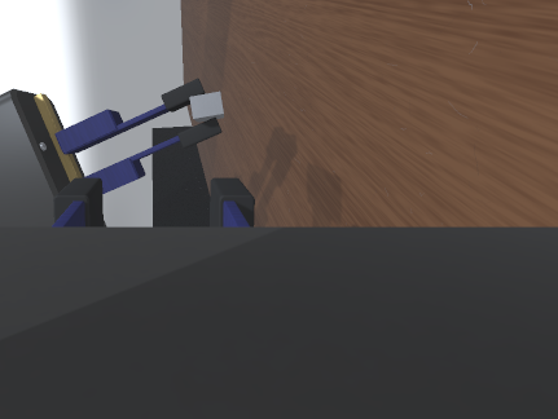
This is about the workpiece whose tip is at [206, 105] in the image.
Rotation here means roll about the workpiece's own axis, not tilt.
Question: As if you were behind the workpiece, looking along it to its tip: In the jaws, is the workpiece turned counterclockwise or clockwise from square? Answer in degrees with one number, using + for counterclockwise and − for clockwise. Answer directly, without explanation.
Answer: 14
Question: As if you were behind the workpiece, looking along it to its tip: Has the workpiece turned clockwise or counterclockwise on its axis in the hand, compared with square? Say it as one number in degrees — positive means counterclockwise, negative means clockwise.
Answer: 14
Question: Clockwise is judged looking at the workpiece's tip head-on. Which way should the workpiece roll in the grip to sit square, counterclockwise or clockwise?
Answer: Counterclockwise
